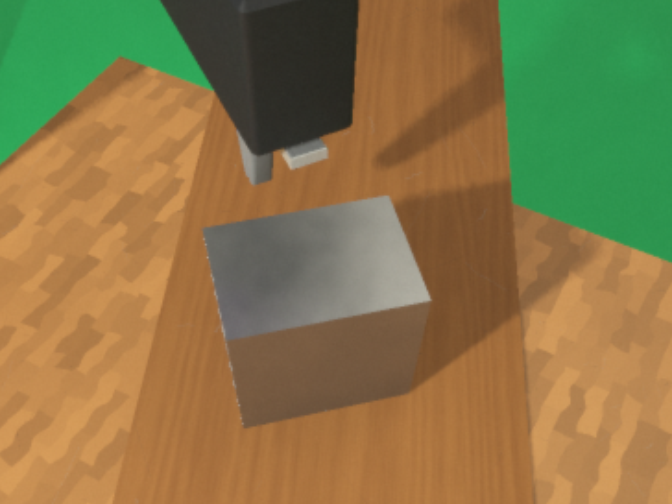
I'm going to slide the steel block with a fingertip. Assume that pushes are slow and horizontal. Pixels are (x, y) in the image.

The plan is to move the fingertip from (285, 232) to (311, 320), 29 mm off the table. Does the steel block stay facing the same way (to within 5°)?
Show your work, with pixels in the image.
In the image, it goes mostly down.
The center of mass is at (313, 316). Projected to the push's height, it's at (313, 329).
The push's line passes through the center of mass.
Pushing down, through the center of mass, slides it with almost no turn.
Answer: Yes
